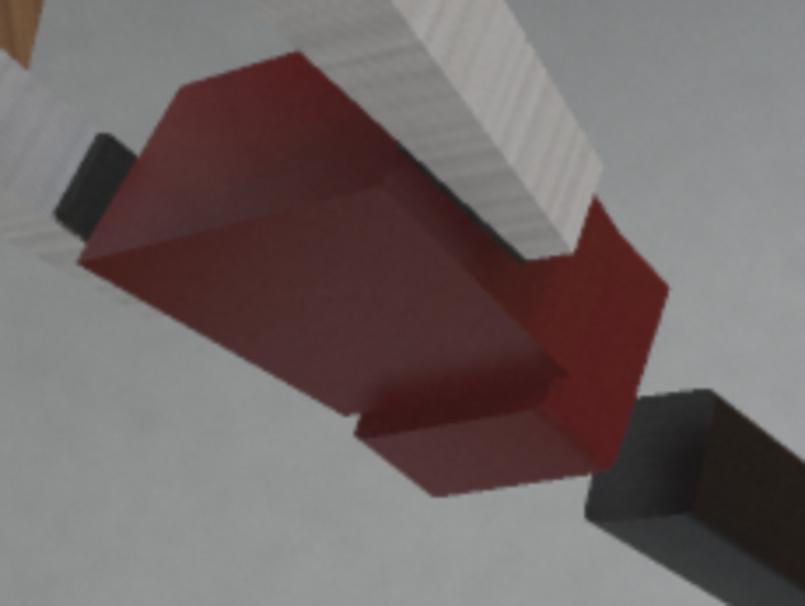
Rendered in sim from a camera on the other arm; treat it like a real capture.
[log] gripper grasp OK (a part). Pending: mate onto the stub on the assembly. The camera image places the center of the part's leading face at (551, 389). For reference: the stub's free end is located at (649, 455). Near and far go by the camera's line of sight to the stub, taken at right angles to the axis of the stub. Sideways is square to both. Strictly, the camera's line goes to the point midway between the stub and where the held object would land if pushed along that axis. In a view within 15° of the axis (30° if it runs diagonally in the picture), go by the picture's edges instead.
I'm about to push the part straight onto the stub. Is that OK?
No. Swing the part's back end 7° down in the image and 5° toward the camera, pivoting on its leading end. Then slide it straight on.

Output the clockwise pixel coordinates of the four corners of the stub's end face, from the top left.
(609, 401), (718, 386), (693, 513), (580, 524)

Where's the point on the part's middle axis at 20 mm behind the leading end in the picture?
(448, 294)

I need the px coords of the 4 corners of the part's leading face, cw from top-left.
(497, 316), (674, 280), (614, 473), (425, 501)

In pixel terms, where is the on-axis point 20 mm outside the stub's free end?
(555, 391)

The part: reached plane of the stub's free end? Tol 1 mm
no

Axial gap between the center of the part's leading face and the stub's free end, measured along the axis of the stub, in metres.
0.0206 m

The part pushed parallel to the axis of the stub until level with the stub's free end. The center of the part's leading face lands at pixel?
(648, 455)
